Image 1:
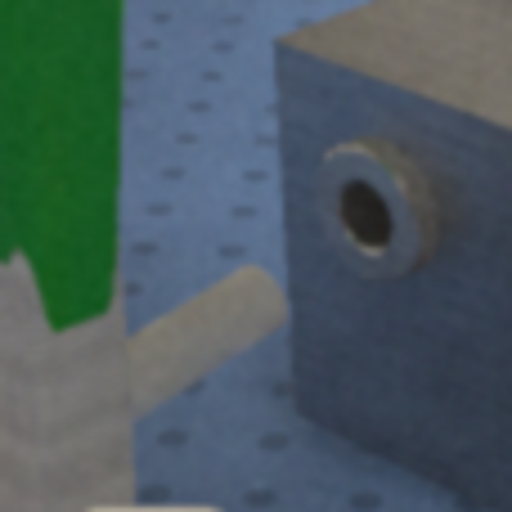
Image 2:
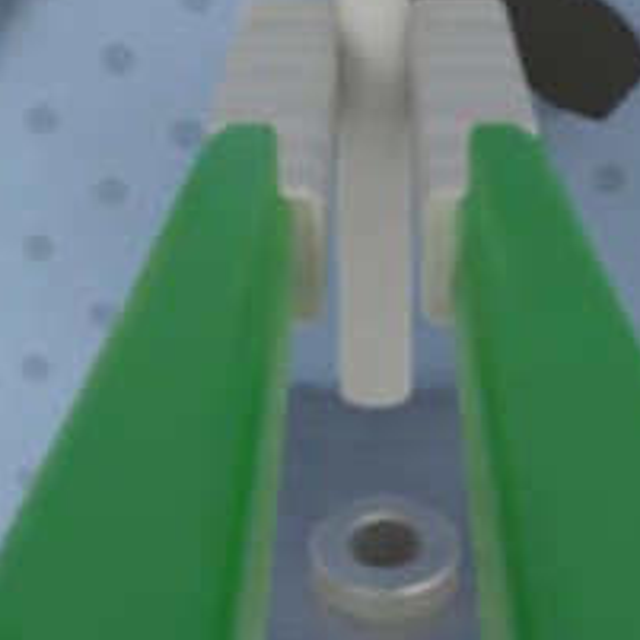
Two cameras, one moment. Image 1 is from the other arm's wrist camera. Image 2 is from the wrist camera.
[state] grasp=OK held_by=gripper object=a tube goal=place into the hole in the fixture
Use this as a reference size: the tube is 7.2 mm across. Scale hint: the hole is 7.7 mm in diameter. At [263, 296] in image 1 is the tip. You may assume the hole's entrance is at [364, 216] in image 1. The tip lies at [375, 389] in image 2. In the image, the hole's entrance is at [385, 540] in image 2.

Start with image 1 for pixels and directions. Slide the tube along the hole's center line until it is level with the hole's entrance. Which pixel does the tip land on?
[371, 243]
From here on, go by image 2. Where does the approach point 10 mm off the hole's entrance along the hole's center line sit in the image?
[385, 458]
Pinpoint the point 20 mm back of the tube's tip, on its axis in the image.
[374, 202]
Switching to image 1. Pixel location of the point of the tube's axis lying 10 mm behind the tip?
[192, 341]
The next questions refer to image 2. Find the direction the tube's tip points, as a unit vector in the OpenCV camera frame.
[0.01, 0.98, 0.22]
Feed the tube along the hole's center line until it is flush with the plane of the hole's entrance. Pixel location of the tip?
[375, 522]
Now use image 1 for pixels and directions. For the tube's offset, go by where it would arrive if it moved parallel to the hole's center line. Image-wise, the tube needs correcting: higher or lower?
Higher
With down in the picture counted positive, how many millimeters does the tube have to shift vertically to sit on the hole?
-2.9 mm
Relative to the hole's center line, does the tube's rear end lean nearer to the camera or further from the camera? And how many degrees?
3° further
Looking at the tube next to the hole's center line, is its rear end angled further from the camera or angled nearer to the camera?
further
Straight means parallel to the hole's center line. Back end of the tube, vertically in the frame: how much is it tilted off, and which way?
5°, down
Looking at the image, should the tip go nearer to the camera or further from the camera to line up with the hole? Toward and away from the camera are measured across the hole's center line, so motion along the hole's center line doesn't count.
nearer
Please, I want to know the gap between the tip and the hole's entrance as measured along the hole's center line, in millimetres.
16.2
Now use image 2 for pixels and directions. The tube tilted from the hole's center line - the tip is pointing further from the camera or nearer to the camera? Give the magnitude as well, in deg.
6° nearer
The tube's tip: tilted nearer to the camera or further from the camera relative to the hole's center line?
nearer
